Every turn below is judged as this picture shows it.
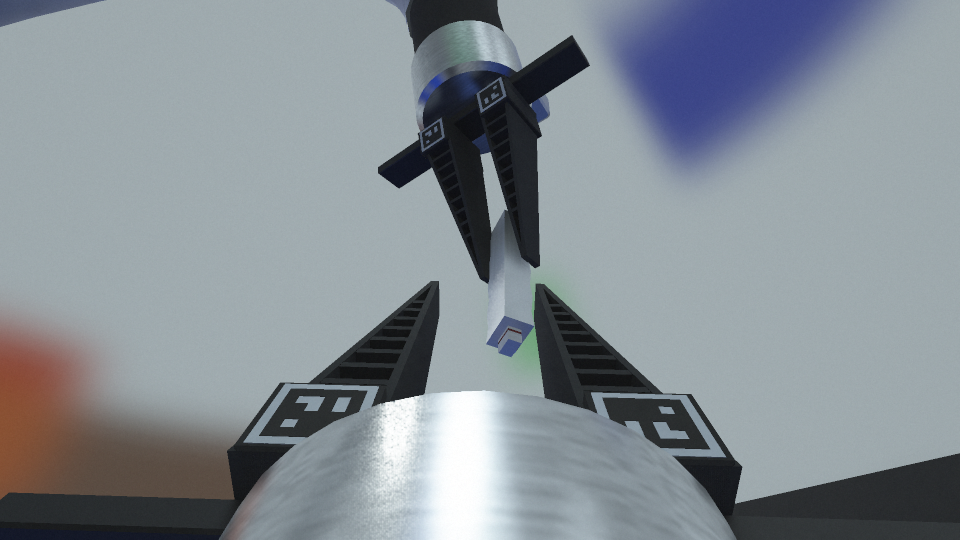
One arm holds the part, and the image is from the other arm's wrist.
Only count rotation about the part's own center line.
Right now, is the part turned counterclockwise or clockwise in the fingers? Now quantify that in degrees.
counterclockwise, 31 deg
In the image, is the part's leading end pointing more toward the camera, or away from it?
toward
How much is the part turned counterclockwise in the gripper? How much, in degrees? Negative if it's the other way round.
31
